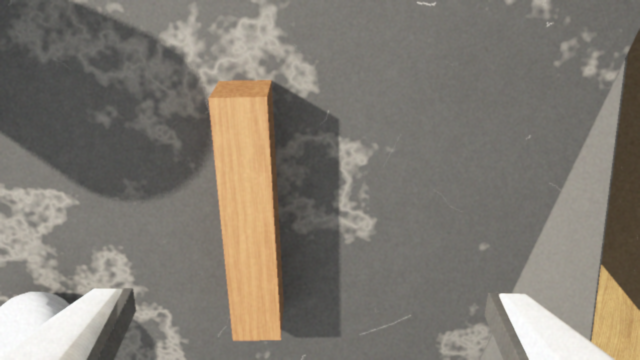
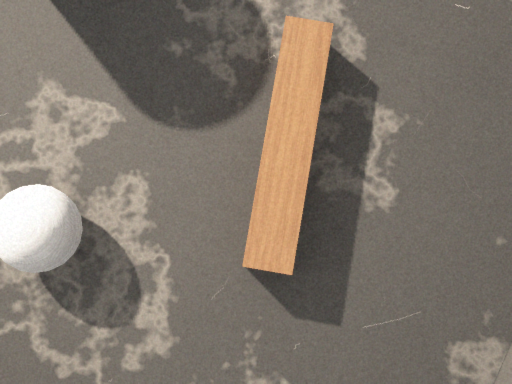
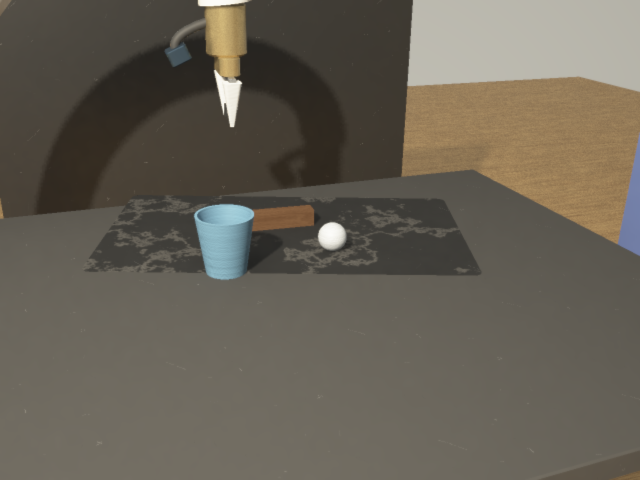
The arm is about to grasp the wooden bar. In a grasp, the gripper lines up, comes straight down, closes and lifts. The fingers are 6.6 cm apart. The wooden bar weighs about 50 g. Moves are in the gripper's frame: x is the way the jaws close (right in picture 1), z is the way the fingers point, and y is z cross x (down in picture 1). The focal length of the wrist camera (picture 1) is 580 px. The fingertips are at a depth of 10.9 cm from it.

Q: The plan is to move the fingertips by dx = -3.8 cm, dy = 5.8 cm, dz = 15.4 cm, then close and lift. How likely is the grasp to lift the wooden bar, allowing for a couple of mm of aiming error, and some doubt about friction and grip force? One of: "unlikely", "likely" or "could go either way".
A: likely
